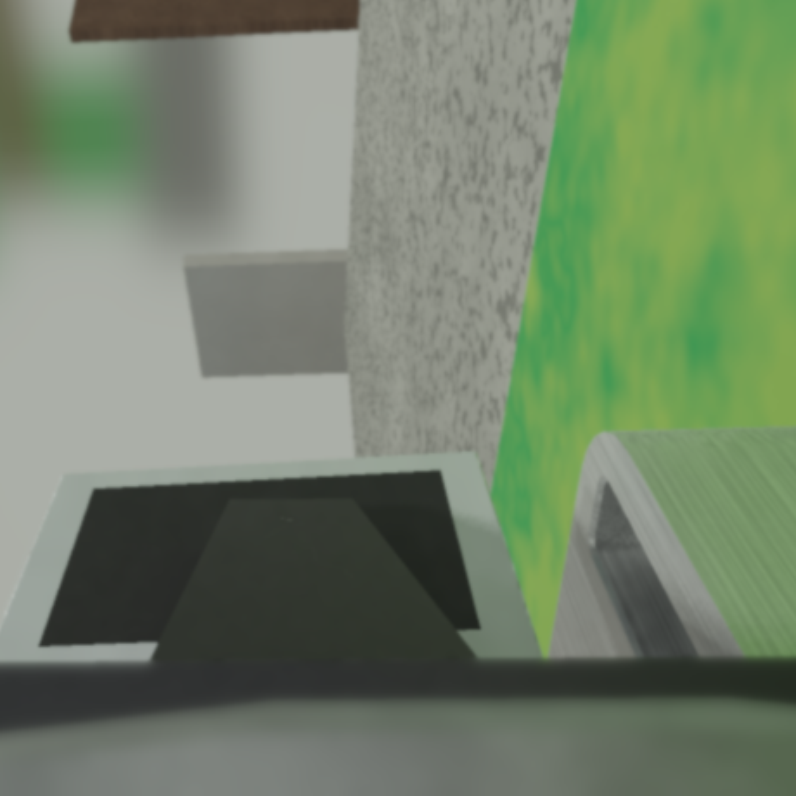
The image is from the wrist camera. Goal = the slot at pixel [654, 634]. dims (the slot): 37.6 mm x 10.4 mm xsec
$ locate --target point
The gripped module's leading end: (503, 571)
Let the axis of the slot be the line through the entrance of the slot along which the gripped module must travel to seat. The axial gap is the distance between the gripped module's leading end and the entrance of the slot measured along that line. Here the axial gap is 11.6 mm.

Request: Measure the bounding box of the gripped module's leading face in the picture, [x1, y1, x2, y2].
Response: [473, 446, 546, 736]
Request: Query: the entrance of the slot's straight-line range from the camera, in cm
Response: 9.8 cm
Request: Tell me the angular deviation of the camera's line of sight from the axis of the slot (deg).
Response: 69 degrees
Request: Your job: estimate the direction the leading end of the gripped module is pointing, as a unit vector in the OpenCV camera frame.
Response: [1.00, -0.06, -0.08]
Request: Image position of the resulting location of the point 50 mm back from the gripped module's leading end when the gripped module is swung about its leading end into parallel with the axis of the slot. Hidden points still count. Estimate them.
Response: (57, 581)
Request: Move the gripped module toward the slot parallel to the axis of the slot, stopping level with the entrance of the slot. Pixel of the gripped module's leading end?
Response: (609, 568)
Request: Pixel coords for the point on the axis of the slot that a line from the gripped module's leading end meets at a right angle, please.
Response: (533, 636)
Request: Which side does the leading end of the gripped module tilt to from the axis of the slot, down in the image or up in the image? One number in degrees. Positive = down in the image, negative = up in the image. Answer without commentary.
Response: -1
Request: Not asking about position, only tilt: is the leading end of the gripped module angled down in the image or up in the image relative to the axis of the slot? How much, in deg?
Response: up, 1 degree
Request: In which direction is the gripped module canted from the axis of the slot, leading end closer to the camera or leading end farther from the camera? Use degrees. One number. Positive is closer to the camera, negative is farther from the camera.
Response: 3
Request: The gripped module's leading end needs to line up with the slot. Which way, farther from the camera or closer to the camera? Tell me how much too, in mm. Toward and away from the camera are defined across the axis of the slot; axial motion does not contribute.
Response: closer, 10.5 mm
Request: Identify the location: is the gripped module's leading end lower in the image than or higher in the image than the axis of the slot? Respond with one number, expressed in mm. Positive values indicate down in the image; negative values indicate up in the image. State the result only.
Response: -6.7
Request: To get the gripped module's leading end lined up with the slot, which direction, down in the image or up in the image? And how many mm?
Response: down, 6.7 mm
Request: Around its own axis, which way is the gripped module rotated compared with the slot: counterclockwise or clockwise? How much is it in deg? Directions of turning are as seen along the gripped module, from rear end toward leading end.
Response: counterclockwise, 3 degrees
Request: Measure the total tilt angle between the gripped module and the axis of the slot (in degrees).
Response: 3 degrees
